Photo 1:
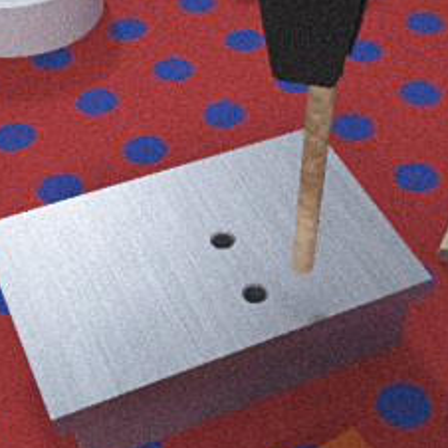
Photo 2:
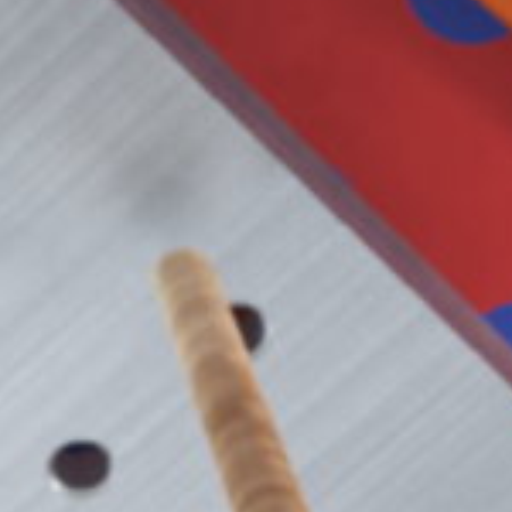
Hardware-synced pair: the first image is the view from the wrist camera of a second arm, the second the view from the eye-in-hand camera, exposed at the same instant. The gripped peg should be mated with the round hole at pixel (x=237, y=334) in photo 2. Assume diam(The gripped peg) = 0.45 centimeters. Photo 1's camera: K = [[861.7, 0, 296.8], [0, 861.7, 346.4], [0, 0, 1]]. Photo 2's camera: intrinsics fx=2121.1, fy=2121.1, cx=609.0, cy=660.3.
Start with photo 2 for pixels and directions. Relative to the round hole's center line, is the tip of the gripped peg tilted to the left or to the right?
Left
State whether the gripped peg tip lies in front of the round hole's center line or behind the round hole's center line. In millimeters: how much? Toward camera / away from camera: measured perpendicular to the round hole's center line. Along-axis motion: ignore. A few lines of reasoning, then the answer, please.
Photo 2: tip at (184, 275), round hole at (237, 334)
Photo 1: tip at (302, 266), round hole at (255, 293)
Let g be the gap along the axis, d the offset away from photo 2's camera, and s the offset to the right in photo 2
s ≈ -2.6 mm
In photo 2 it looks -5.1 mm out along the axis: 0.51 g + 0.86 d + 0.01 s = -5.1
In photo 1 it looks 5.3 mm out along the axis: 0.65 g + 0.08 d - 0.75 s = 5.3
Solving: g = 6.3 mm, d = -9.7 mm
So: 9.7 mm in front
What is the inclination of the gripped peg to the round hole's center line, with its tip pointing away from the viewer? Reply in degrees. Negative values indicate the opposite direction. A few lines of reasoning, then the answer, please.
If it were straight, the gripped peg would be seen about 29° from end-on
It's seen about 26° from end-on
Its tail end leans 29 - 26 = 3° toward the viewer, so its tip points away from the viewer
So: 3
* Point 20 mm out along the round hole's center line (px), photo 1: (253, 224)
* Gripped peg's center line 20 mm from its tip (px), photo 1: (310, 197)
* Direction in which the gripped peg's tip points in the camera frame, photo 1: [-0.07, 0.57, 0.82]
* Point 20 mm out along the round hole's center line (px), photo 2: (278, 472)
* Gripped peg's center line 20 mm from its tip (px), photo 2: (231, 404)
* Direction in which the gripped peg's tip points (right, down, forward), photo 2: [-0.31, -0.57, 0.76]
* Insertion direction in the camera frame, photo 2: [-0.28, -0.61, 0.74]
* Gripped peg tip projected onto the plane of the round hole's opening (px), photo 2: (173, 236)
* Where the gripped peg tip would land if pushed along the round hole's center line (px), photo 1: (301, 286)
